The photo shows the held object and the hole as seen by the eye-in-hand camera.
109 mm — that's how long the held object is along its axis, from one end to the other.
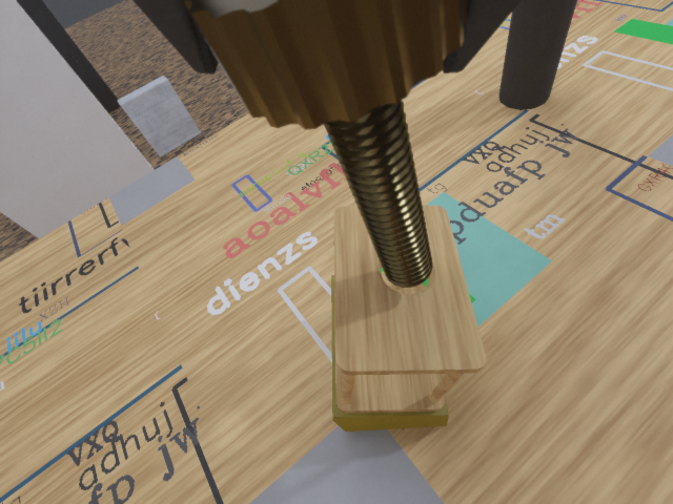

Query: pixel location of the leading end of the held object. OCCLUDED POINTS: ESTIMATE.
(408,267)
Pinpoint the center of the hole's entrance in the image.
(406,270)
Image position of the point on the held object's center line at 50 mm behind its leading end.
(383,181)
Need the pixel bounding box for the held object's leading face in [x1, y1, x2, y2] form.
[386, 248, 431, 287]
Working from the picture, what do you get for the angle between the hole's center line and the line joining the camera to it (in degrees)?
34.9 deg
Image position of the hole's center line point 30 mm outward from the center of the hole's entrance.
(418,225)
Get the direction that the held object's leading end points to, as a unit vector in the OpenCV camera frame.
[0.31, 0.54, 0.78]
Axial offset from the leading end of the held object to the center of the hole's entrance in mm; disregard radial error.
10.4 mm
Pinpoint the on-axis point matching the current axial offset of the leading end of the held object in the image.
(410,256)
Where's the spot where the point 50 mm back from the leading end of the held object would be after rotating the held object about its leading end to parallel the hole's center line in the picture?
(436,172)
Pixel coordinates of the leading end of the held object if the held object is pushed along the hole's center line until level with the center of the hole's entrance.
(404,280)
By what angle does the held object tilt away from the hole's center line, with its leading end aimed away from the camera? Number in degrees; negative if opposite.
7.9
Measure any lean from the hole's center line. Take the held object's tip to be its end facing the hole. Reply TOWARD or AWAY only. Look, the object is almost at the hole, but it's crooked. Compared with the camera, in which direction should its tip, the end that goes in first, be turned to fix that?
TOWARD
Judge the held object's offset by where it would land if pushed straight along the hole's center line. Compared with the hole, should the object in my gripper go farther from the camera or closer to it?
It should go farther from the camera.
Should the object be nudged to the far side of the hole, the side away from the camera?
Yes
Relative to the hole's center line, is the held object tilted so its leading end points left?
No
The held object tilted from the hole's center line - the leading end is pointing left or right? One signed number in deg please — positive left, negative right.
-16.3
